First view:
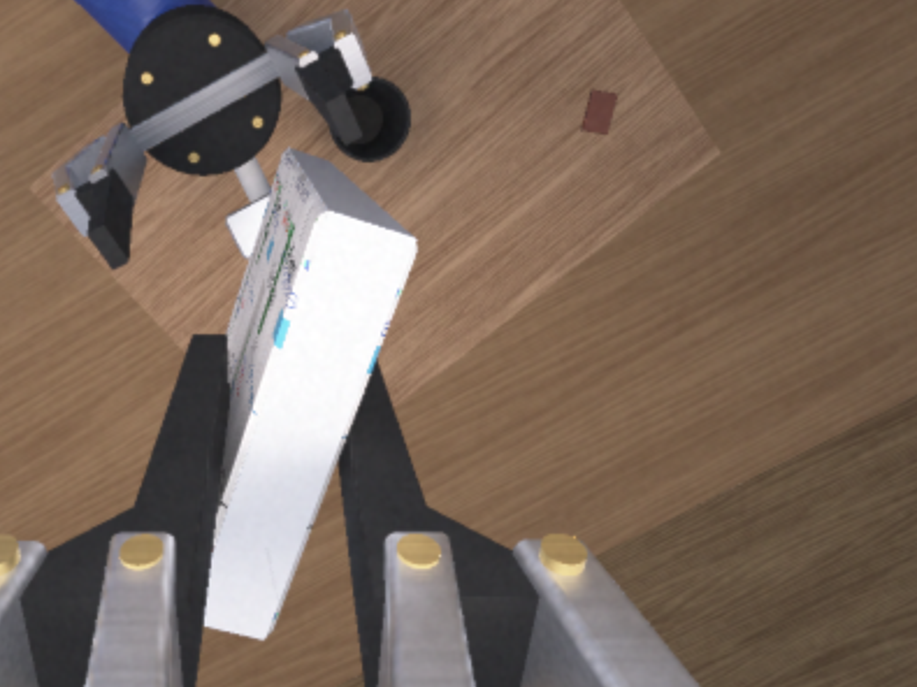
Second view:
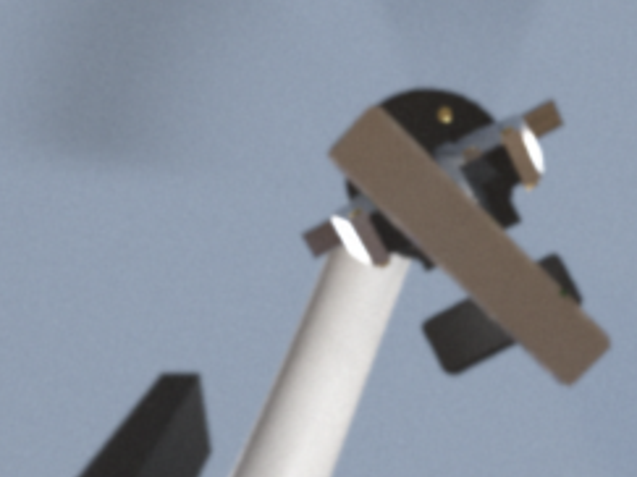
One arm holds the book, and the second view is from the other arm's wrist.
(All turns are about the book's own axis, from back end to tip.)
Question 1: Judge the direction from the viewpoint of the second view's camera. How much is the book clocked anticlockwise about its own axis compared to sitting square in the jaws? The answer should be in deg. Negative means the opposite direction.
18
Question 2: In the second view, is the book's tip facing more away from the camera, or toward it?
toward
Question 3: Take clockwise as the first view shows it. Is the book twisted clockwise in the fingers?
yes
